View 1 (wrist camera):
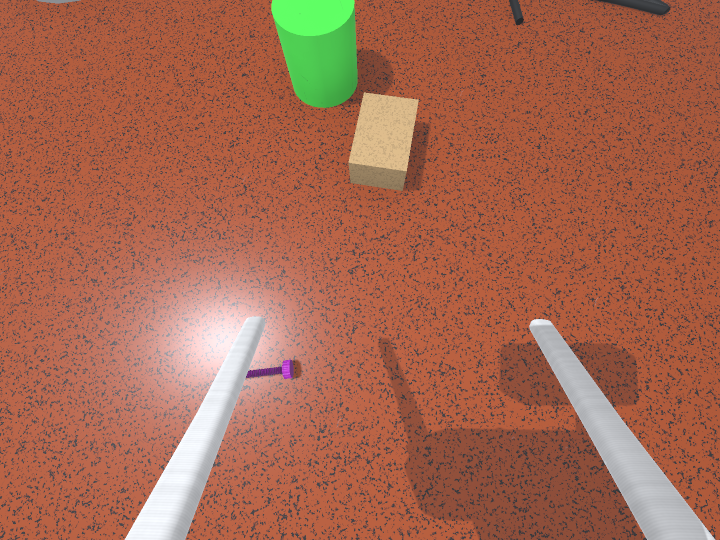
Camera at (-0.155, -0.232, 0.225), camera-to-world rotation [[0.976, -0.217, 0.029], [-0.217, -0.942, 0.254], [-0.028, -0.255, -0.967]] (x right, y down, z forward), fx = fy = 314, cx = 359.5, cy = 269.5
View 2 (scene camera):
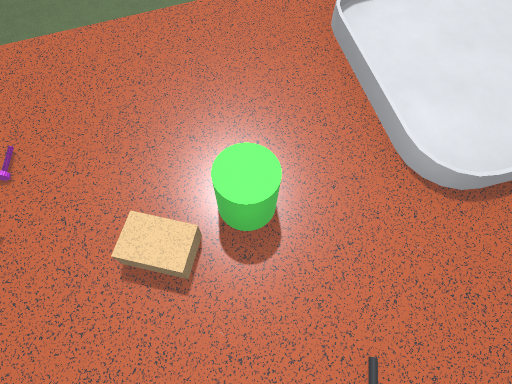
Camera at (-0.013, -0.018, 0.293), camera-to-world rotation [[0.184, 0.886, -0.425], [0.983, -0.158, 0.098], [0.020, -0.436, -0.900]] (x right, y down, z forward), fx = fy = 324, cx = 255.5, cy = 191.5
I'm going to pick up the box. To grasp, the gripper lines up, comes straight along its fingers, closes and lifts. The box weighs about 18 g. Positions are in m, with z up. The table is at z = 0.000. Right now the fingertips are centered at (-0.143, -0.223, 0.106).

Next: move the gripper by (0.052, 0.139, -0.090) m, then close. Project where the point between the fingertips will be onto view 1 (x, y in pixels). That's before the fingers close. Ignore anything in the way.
(406, 141)

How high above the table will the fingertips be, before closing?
0.016 m

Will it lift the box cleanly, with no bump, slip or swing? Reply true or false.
true

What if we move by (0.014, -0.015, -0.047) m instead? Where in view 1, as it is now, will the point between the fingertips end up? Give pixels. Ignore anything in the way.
(422, 354)

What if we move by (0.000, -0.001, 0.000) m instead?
(397, 325)

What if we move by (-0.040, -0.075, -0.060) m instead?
(344, 500)

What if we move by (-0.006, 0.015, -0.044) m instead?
(370, 304)

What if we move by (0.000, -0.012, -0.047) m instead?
(393, 353)

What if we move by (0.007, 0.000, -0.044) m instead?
(402, 327)

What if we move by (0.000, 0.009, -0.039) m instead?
(384, 312)
